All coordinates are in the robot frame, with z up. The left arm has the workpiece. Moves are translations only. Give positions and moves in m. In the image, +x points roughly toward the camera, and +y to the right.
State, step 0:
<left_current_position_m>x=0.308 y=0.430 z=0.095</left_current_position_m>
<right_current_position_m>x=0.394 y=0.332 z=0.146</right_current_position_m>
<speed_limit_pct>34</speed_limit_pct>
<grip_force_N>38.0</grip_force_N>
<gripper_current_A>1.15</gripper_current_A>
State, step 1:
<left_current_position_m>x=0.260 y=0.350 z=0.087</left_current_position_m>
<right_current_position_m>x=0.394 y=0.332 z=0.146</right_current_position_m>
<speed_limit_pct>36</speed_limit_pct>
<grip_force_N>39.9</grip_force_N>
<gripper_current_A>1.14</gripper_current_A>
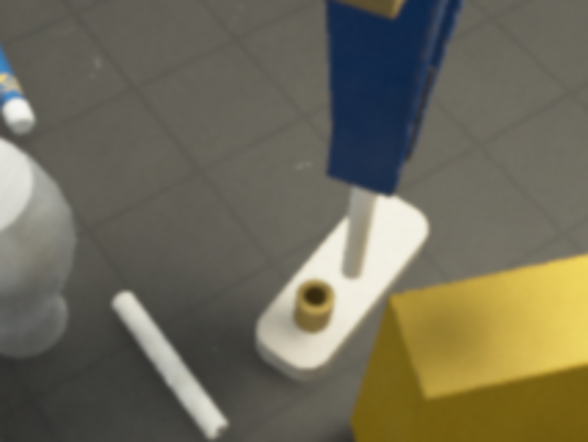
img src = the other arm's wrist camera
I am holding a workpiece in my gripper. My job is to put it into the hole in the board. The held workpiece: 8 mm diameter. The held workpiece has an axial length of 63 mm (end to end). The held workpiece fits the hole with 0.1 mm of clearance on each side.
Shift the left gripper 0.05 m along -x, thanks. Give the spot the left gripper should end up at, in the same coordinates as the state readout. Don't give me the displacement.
x=0.210 y=0.350 z=0.087

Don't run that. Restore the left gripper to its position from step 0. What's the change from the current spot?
x=0.048 y=0.080 z=0.008

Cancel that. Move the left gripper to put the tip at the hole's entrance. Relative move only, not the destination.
x=0.006 y=-0.011 z=-0.008
